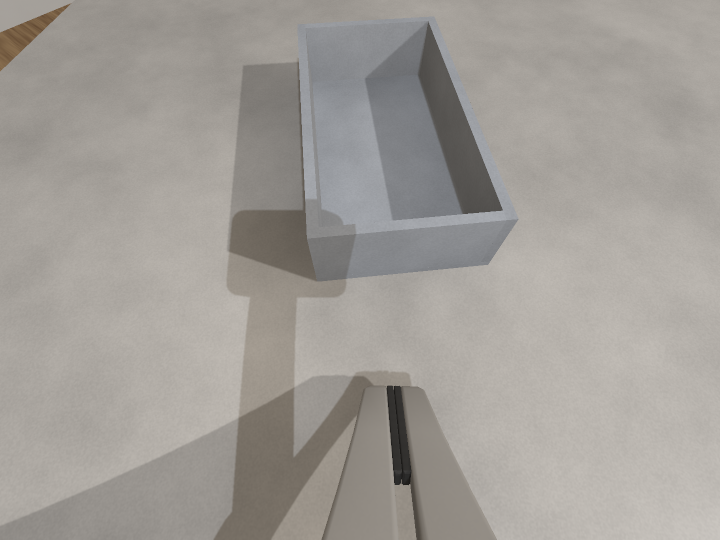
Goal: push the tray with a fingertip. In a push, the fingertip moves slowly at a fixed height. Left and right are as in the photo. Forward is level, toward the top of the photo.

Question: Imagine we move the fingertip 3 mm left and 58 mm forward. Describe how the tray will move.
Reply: It slides along with almost no turn.
